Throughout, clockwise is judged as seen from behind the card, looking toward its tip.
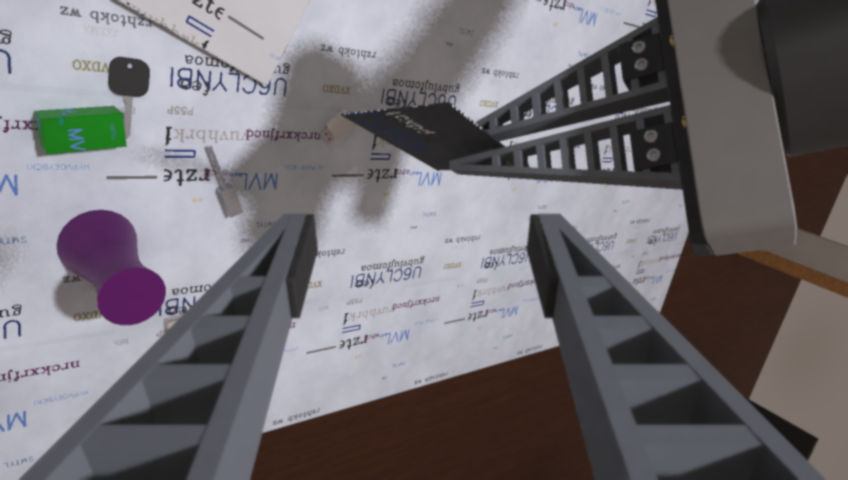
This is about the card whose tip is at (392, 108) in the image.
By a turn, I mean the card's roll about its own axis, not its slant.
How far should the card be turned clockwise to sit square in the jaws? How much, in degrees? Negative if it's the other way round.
+10.3
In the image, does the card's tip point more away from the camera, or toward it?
Toward
